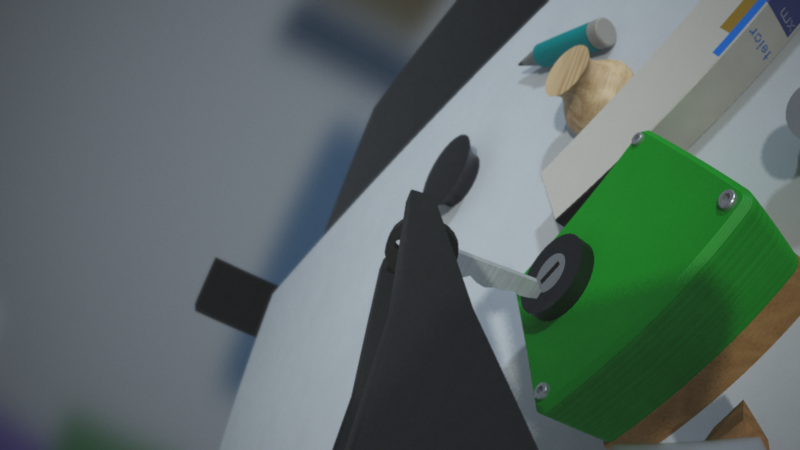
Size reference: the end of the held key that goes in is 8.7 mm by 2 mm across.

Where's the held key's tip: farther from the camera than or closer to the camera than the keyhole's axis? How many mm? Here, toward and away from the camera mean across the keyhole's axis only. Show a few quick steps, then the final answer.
Tip at (538, 293), keyhole at (549, 272)
Gap along the axis ≈ 2.0 mm
Pushed straight in, it lands at (542, 296)
Its miss has a component of 6.7 px closer to the camera
Scale that way ≈ 1.47 px/mm
Offset = 6.7 / 1.47 = 4.6 mm
=> closer, 4.6 mm
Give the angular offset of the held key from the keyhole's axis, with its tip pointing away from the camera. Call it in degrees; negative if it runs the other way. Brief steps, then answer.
If it were straight, the held key would be seen about 61° from end-on
It's seen about 66° from end-on
Its tail end leans 66 - 61 = 5° farther from the camera, so its tip points closer to the camera
=> -5
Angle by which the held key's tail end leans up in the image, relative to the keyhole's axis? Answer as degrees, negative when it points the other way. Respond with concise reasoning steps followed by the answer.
Tip at (538, 293)
50 mm back along its center line: (388, 238)
If it were straight, that would be at (403, 210)
The difference has a component of 32.4 px down in the image
At about 3.45 px/mm, that's 32.4 / 3.45 = 9.4 mm
Its tail end leans asin(9.4 / 50) = 11° that way, so its tip points up in the image
=> -11
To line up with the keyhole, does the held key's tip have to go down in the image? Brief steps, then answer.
Tip at (538, 293), keyhole at (549, 272)
Gap along the axis ≈ 2.0 mm
Pushed straight in, it lands at (542, 296)
Its miss has a component of 23.9 px down in the image
Scale that way ≈ 3.11 px/mm
Offset = 23.9 / 3.11 = 7.7 mm
=> no
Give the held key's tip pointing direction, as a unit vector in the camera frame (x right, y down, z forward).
[0.93, 0.36, 0.05]
